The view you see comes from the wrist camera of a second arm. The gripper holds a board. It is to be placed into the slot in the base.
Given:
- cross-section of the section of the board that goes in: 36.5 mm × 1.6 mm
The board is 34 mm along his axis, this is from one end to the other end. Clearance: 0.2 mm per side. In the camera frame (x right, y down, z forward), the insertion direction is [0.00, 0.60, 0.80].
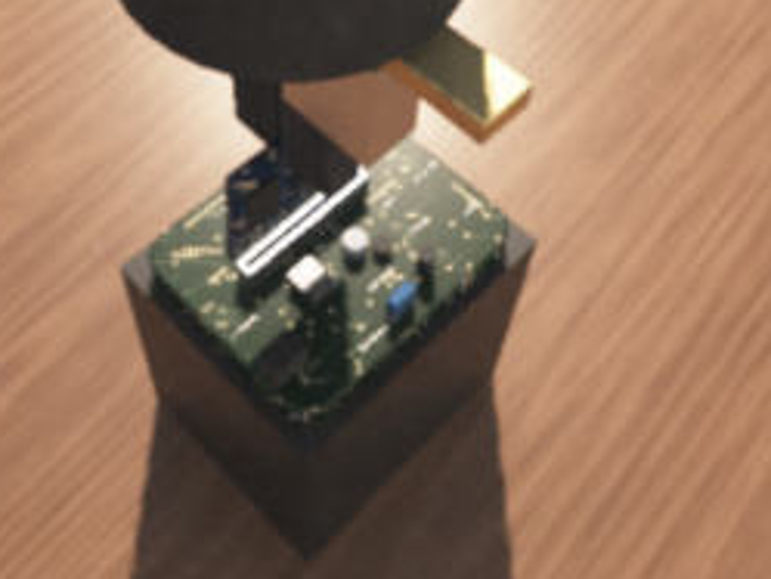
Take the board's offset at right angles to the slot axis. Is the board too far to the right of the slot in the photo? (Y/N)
N

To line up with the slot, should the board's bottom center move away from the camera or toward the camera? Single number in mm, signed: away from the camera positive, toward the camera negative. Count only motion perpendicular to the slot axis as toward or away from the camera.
5.6

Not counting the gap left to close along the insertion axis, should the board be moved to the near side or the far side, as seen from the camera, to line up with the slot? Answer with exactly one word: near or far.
far

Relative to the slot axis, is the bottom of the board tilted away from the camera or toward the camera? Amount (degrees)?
away, 1°

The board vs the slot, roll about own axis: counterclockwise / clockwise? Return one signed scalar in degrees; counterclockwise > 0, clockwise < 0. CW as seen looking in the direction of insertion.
0

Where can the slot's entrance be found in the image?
(304, 217)

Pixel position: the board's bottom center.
(290, 211)

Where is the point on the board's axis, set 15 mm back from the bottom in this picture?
(292, 176)

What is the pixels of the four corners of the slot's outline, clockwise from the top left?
(242, 263), (356, 169), (362, 175), (248, 269)

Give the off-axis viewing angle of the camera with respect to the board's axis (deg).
30°

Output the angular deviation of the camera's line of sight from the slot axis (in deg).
31°

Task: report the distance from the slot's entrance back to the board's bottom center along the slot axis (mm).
12.3 mm

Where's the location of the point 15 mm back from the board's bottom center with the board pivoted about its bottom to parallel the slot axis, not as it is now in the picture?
(289, 175)

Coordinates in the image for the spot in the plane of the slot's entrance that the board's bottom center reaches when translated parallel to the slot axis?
(291, 238)

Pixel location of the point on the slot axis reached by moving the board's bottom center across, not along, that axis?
(304, 190)
